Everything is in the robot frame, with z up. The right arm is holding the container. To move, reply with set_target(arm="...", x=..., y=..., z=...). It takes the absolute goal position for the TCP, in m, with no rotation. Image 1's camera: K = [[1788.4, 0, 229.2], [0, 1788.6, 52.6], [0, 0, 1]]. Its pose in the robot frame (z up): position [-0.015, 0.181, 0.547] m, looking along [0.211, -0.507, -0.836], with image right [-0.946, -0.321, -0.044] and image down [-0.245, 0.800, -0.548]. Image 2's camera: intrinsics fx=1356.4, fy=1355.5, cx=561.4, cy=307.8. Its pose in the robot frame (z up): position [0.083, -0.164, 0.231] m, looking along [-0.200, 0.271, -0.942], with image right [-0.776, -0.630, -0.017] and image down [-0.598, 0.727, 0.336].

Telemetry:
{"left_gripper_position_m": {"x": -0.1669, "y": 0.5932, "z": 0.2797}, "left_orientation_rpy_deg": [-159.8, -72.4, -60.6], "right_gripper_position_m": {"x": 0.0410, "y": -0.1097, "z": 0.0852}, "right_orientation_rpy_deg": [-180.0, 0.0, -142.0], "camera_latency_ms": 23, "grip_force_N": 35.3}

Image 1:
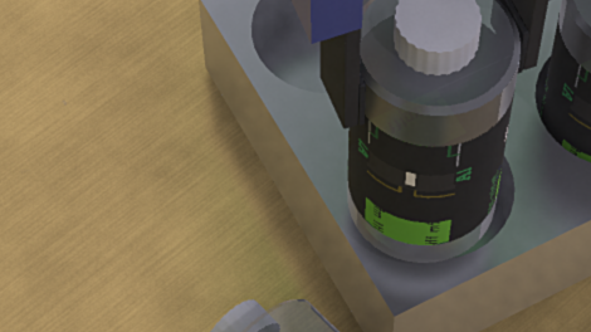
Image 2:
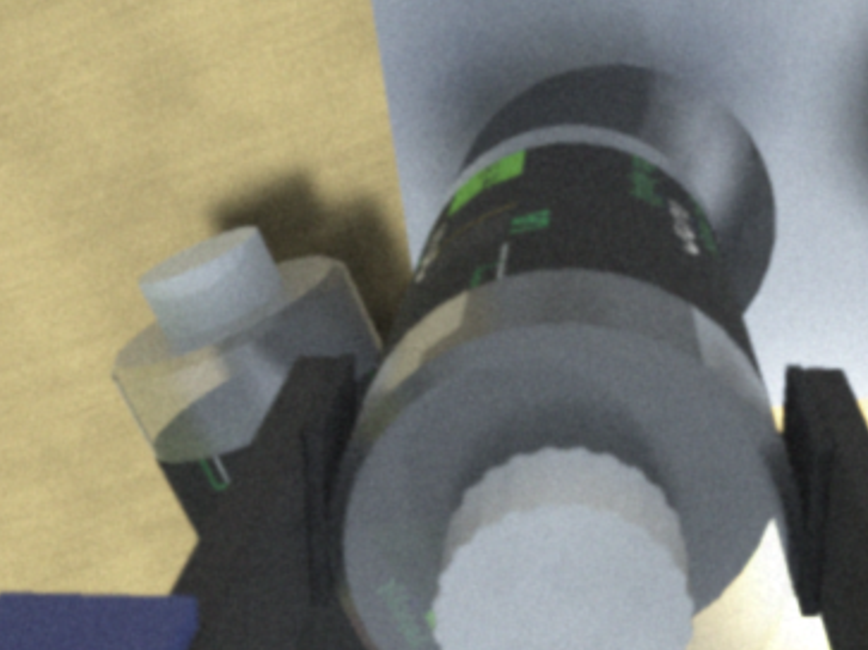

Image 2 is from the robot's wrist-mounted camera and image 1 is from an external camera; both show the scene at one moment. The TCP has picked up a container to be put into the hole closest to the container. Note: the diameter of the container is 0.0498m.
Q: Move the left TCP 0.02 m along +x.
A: set_target(arm="left", x=-0.1469, y=0.5932, z=0.2797)
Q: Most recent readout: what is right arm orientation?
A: [-180.0, 0.0, -142.0]
